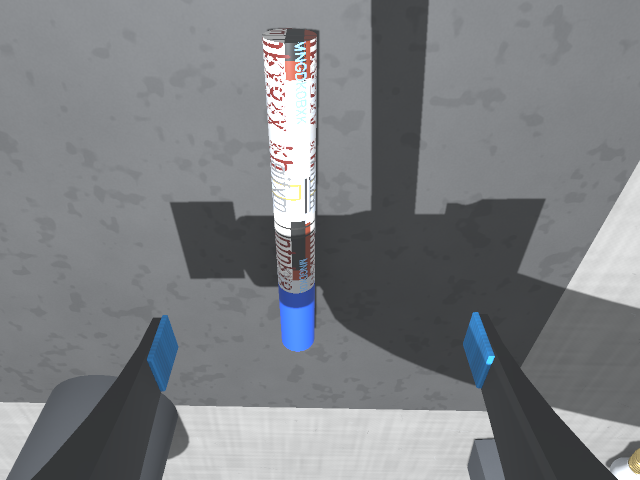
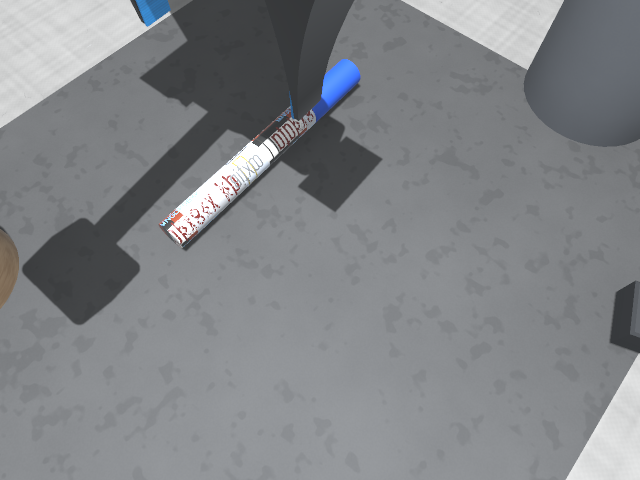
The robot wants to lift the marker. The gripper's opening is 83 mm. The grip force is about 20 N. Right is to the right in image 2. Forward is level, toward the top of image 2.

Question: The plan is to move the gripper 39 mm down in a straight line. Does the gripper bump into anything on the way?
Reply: No
